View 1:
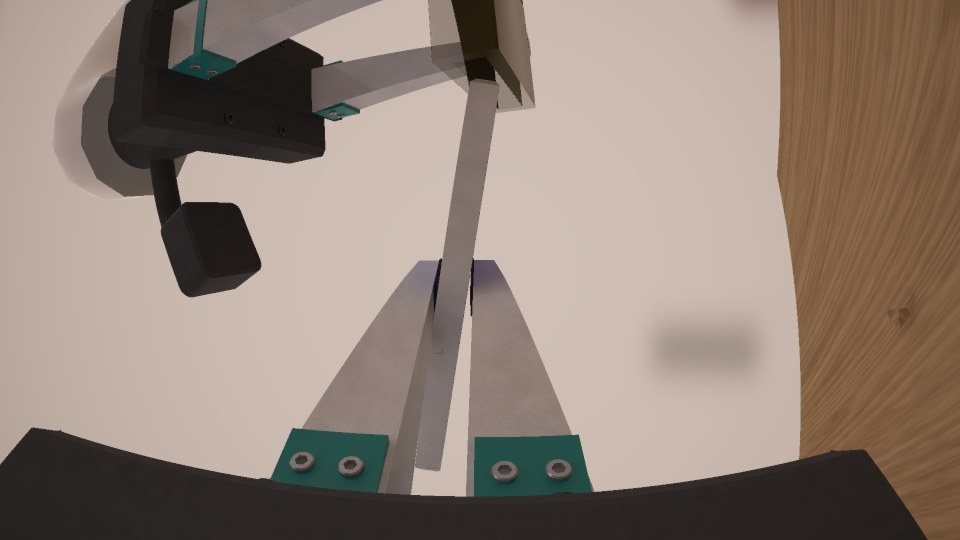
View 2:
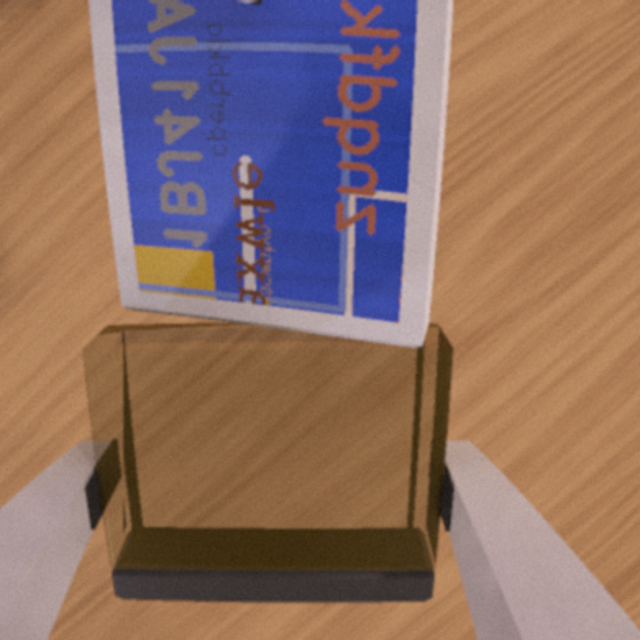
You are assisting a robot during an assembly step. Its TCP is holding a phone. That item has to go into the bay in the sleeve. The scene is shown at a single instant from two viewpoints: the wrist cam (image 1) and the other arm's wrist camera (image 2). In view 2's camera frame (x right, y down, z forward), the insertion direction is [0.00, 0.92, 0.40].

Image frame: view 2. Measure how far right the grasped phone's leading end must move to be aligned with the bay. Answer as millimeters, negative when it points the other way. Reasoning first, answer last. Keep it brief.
Tip at (270, 320), bay at (267, 334)
Gap along the axis ≈ 3.6 mm
Pushed straight in, it lands at (270, 339)
Its miss has a component of 2.9 px right
Scale that way ≈ 5.53 px/mm
Offset = 2.9 / 5.53 = 0.5 mm
=> -0.5
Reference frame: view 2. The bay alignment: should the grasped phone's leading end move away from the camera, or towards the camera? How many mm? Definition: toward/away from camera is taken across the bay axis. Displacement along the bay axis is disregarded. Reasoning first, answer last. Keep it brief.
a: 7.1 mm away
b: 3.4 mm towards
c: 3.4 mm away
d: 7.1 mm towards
View 2: tip at (270, 320), bay at (267, 334)
View 1: tip at (485, 100), bay at (493, 88)
Let g be the gap along the axis, d the offset away from view 2's camera, and s the offset to the right in view 2
s ≈ 0.5 mm
In view 2 it looks 2.6 mm out along the axis: 0.96 g + 0.26 d = 2.6
In view 1 it looks -3.1 mm across the axis (right is positive): 0.96 d + 0.27 s = -3.1
Solving: g = 3.6 mm, d = -3.4 mm
=> c
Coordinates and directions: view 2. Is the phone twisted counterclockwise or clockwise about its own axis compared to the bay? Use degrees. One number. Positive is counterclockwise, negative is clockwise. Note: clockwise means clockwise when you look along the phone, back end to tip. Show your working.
Across its tip, its midline runs from (139, 304) to (416, 340)
Matched to the bay, that would run from (127, 321) to (416, 321)
So it's rolled about 15° clockwise
=> -15
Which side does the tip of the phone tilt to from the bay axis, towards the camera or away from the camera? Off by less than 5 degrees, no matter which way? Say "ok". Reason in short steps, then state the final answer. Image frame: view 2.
If it were straight, the phone would be seen about 76° from end-on
It's seen about 62° from end-on
Its back end leans 76 - 62 = 14° towards the camera, so its tip points away from the camera
=> Away
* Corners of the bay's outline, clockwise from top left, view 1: (452, 63), (485, 57), (522, 106), (498, 109)
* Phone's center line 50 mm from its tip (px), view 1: (462, 247)
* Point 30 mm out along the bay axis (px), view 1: (501, 176)
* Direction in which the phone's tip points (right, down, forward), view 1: [0.15, -0.98, -0.15]
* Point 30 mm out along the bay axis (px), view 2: (265, 170)
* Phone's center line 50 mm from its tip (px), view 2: (264, 33)
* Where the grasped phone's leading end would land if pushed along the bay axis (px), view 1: (484, 90)
